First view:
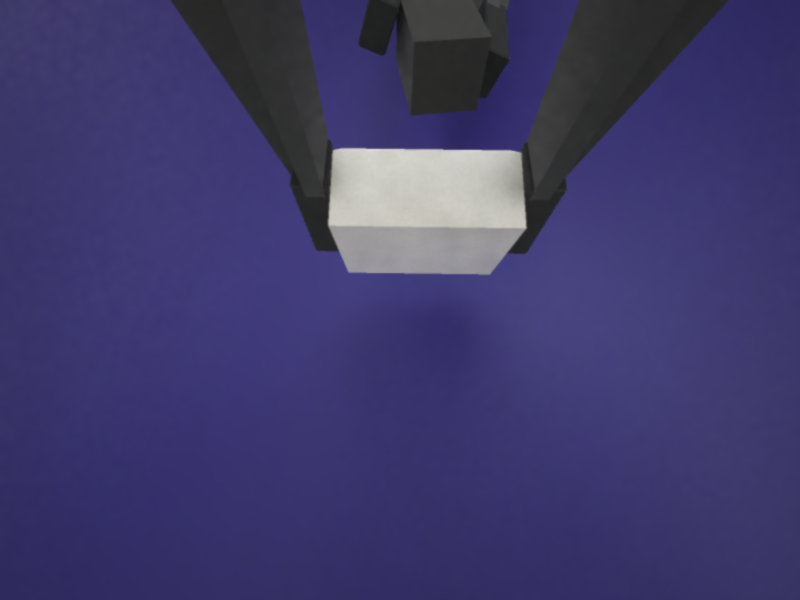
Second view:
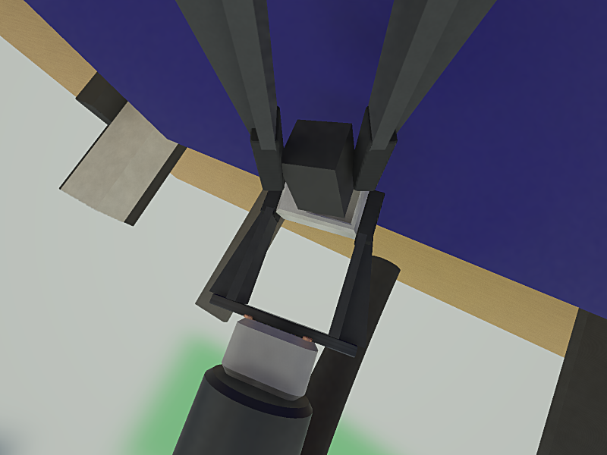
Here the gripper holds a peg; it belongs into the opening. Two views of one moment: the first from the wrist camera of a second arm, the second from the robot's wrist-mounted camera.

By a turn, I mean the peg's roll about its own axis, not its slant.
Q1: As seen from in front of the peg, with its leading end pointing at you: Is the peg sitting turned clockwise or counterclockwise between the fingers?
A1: counterclockwise

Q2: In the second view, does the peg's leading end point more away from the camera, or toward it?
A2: away

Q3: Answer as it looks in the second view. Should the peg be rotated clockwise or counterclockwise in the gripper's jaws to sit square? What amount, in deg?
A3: counterclockwise, 19 degrees
